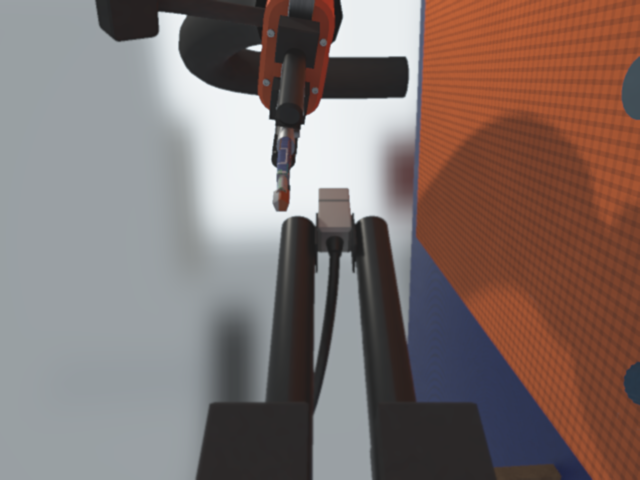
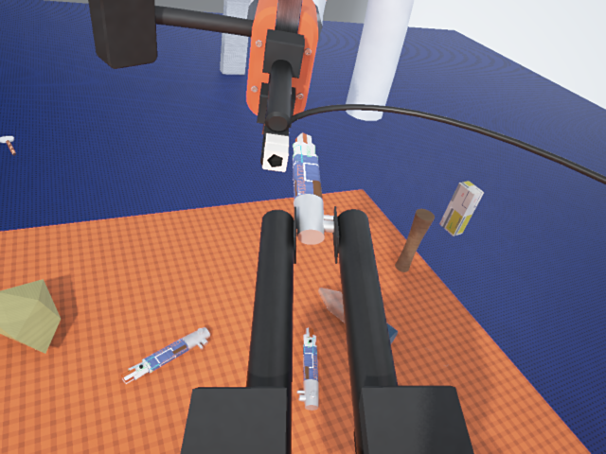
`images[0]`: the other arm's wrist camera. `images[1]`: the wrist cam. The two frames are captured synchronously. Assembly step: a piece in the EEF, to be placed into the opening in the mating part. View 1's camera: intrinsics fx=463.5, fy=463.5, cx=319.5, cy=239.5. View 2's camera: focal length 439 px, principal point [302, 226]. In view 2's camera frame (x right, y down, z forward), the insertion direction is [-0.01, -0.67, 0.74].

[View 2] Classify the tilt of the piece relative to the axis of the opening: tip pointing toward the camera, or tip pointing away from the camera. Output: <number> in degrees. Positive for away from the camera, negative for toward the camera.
+1

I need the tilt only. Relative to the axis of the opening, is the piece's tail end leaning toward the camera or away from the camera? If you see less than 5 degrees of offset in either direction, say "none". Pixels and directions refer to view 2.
none

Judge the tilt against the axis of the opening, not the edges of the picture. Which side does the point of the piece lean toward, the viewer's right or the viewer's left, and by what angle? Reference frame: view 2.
The viewer's left, 2°

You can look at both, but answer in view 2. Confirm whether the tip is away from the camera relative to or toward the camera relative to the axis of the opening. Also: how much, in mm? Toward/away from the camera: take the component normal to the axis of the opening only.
Toward, 20.3 mm

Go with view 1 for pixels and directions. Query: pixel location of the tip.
[281, 206]

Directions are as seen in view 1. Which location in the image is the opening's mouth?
[333, 200]

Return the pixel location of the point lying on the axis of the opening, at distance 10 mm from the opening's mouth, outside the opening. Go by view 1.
[332, 185]

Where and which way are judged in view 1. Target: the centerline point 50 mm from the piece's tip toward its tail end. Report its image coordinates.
[285, 146]

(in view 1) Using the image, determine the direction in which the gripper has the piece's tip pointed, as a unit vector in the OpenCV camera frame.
[0.02, 0.66, -0.75]

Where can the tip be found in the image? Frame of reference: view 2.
[303, 139]

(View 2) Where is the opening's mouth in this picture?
[275, 161]

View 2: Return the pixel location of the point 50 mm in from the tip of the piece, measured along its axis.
[308, 203]

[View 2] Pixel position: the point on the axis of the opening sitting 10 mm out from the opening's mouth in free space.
[274, 171]

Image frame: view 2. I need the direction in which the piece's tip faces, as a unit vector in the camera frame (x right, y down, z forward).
[-0.04, -0.66, 0.75]

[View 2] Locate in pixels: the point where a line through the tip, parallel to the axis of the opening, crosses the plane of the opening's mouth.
[303, 128]

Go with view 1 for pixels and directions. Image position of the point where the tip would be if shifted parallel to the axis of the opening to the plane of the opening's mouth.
[279, 222]

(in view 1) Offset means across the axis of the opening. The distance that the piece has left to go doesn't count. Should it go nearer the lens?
Yes

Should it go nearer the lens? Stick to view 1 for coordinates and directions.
Yes
